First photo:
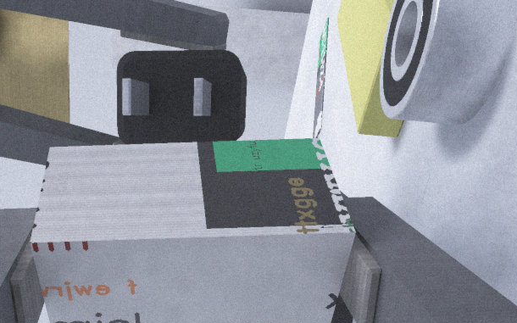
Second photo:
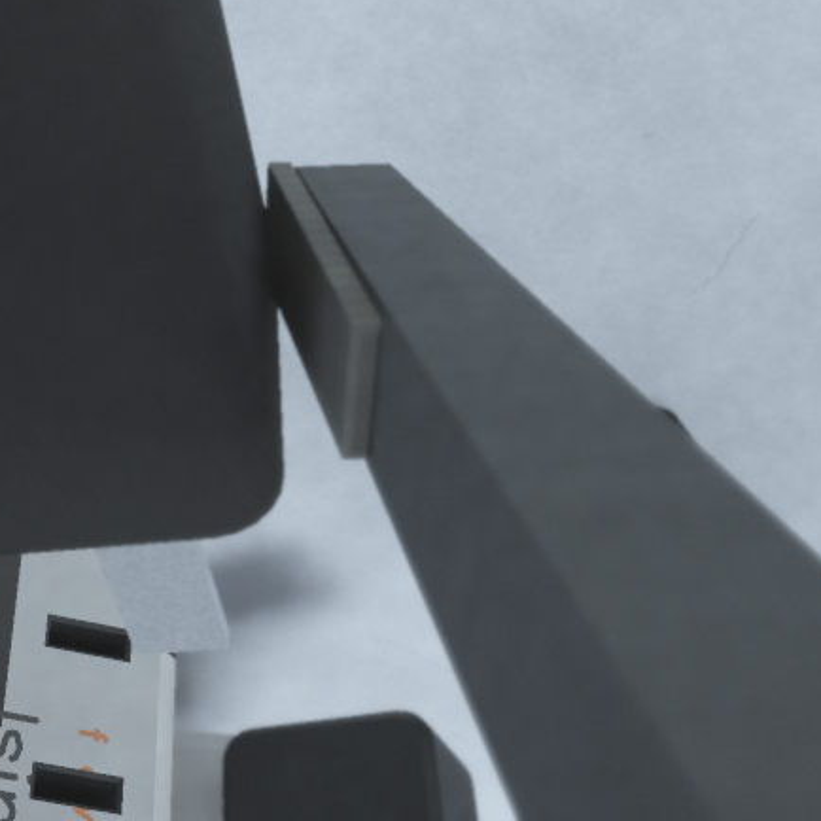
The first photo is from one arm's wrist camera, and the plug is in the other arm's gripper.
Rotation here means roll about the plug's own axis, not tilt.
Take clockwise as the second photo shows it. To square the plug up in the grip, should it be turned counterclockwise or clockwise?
Counterclockwise
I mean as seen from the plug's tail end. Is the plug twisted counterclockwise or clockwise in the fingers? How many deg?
Clockwise, 8.3°
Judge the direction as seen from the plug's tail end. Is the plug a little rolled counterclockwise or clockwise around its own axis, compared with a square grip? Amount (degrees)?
Clockwise, 8.3°
